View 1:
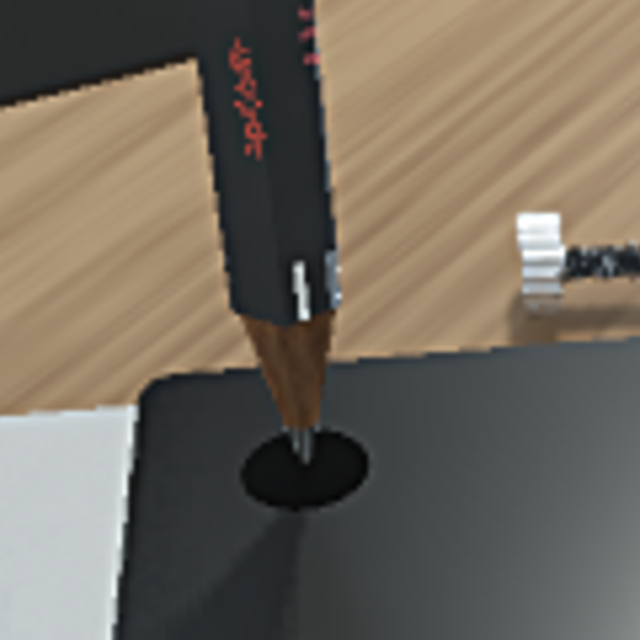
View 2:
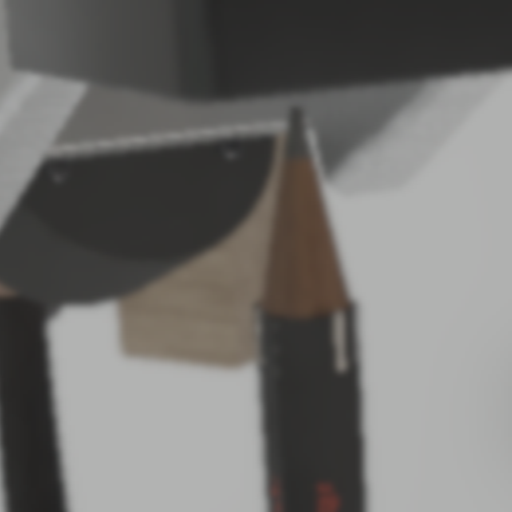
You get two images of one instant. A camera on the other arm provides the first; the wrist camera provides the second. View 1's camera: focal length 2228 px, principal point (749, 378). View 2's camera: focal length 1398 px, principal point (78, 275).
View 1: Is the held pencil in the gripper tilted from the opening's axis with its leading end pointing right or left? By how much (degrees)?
1.0° left

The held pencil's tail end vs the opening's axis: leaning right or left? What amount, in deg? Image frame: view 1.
1.0° right

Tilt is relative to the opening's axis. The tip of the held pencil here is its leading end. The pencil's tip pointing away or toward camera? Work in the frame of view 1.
away
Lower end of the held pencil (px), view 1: (305, 457)
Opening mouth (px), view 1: (305, 469)
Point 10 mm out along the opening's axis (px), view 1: (288, 353)
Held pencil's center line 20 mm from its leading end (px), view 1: (278, 220)
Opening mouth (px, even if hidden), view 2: (298, 78)
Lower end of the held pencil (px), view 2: (295, 106)
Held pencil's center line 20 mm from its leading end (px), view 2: (309, 373)
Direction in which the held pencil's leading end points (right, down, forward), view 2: [-0.09, -0.96, -0.26]
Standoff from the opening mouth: 2.1 mm
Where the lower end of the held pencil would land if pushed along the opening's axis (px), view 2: (293, 76)
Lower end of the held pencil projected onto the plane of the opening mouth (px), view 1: (308, 481)
